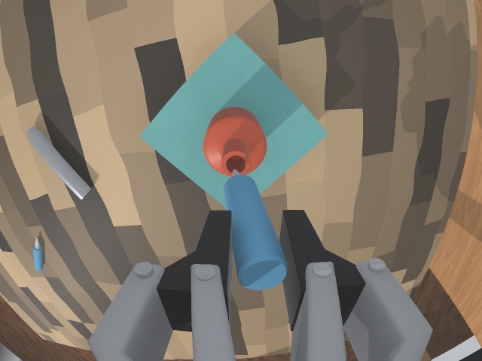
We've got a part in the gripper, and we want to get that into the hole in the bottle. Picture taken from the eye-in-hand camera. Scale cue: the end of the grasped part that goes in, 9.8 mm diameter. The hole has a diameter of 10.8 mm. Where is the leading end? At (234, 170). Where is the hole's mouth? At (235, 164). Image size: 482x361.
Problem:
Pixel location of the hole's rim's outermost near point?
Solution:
(235, 155)
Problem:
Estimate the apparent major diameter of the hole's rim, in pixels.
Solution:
20 px
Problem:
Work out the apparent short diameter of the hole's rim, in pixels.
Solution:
18 px
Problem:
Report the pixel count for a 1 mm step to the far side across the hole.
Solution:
1.7
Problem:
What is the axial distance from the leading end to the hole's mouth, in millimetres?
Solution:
0 mm
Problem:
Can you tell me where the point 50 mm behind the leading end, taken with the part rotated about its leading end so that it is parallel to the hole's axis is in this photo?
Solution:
(237, 227)
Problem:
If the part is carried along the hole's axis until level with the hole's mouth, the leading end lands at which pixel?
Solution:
(234, 170)
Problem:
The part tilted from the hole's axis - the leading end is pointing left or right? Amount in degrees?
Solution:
Left, 6 degrees
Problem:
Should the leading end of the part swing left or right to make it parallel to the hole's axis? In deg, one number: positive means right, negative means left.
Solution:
6
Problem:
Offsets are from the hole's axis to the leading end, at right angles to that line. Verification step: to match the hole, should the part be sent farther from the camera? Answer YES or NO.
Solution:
NO
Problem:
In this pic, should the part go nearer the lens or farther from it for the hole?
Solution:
Nearer
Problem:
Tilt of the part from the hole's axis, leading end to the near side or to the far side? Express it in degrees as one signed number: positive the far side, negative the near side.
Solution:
0
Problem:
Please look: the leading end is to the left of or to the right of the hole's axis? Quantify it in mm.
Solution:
Left, 1 mm
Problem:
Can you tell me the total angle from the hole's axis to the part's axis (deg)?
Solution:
6 degrees
